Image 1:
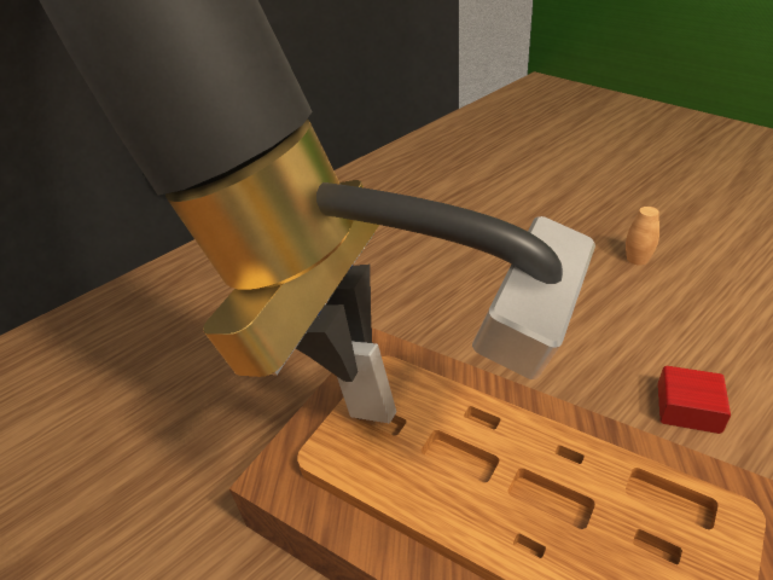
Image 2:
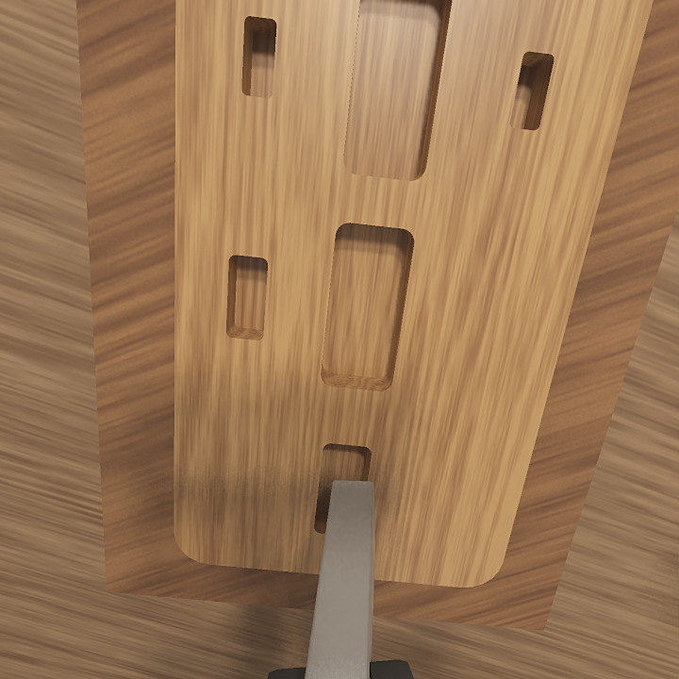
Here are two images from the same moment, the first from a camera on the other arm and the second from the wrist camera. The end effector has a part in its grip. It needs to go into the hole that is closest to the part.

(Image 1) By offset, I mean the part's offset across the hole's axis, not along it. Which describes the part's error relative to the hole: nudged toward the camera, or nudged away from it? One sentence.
It's nudged toward the camera.
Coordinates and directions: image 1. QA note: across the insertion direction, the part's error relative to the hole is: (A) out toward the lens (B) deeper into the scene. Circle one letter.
A
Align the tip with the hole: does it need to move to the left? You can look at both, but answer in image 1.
No
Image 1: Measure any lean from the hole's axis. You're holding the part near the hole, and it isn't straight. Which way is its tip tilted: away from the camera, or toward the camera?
toward
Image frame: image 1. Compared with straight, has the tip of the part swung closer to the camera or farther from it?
closer
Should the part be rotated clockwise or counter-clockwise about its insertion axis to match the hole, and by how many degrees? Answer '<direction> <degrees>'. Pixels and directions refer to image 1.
clockwise 8.3
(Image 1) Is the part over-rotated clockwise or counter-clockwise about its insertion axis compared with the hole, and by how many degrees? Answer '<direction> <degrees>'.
counter-clockwise 8.3
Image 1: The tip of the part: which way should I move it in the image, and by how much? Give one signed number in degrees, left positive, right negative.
6.8°
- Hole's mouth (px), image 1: (381, 418)
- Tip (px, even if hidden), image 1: (373, 414)
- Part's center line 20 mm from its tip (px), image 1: (365, 388)
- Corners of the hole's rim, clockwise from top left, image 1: (366, 401), (408, 420), (396, 437), (354, 417)
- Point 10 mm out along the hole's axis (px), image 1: (379, 407)
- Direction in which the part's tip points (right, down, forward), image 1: [0.22, 0.85, 0.48]
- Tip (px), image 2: (354, 514)
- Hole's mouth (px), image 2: (341, 491)
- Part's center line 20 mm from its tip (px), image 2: (349, 588)
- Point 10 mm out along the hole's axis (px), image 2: (342, 515)
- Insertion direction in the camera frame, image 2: [0.00, -0.29, 0.96]
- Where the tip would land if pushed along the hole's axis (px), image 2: (354, 499)
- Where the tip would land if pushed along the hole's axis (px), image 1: (374, 421)
